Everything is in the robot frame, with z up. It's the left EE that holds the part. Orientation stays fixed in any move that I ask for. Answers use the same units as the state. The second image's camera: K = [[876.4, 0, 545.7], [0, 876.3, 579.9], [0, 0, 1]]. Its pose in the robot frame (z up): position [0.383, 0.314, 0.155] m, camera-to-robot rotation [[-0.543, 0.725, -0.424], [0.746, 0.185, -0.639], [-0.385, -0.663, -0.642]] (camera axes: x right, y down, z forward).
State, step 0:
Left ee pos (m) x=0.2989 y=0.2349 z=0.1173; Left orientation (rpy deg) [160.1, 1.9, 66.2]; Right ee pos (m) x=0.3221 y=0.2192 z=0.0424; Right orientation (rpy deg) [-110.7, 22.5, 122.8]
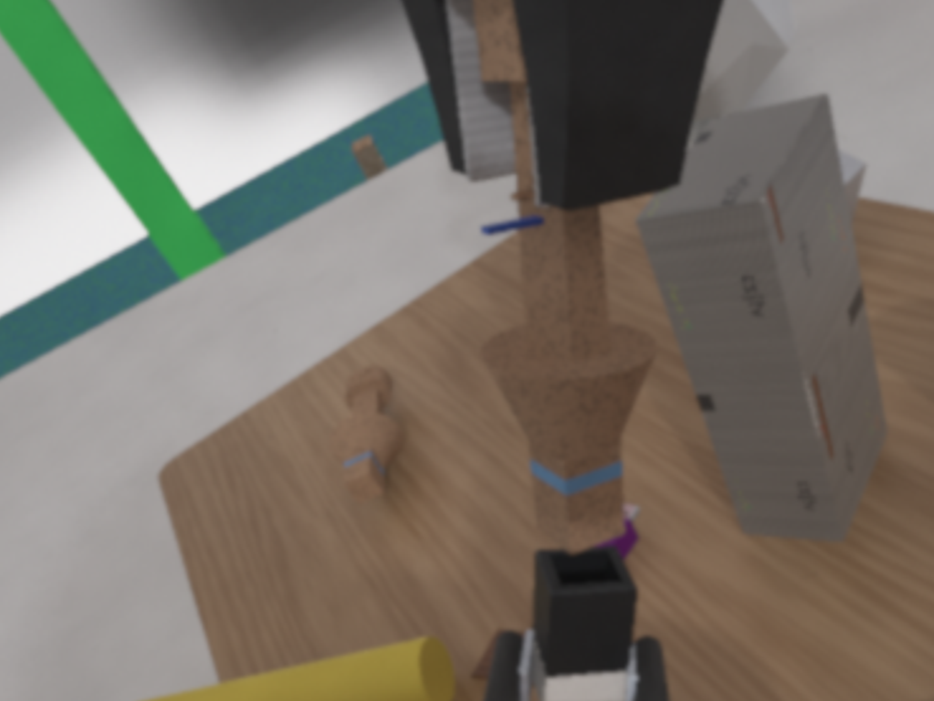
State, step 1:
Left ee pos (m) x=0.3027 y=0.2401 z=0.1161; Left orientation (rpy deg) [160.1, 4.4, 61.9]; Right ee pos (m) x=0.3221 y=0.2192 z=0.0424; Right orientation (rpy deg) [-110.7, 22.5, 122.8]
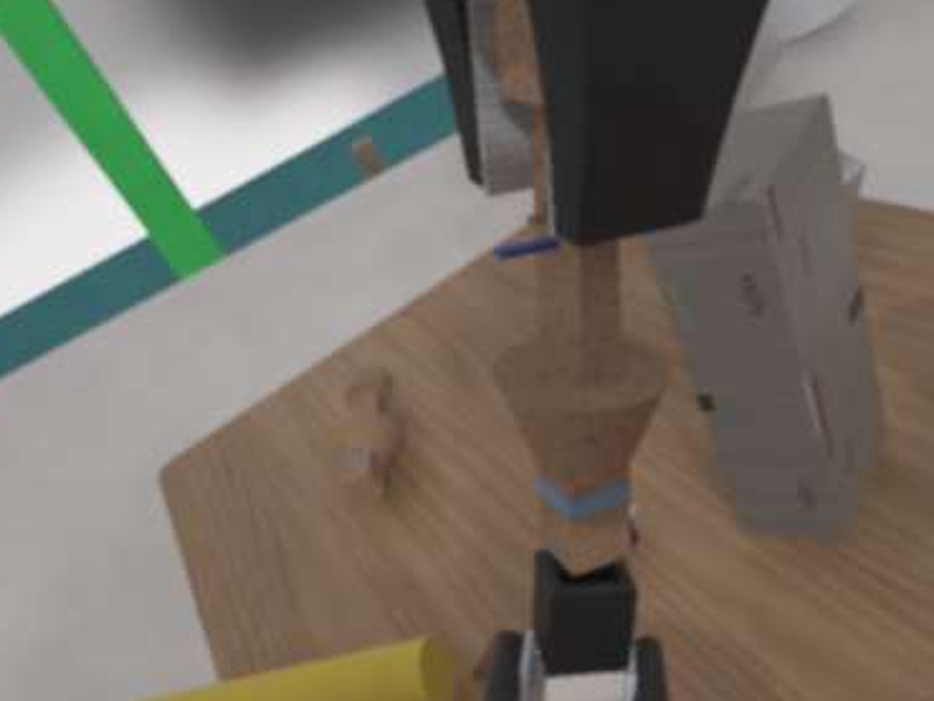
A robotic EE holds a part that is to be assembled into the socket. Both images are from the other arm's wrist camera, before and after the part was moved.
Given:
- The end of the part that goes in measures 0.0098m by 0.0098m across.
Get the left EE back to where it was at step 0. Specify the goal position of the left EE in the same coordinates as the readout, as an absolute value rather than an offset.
x=0.2989 y=0.2349 z=0.1173
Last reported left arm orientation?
[160.1, 4.4, 61.9]
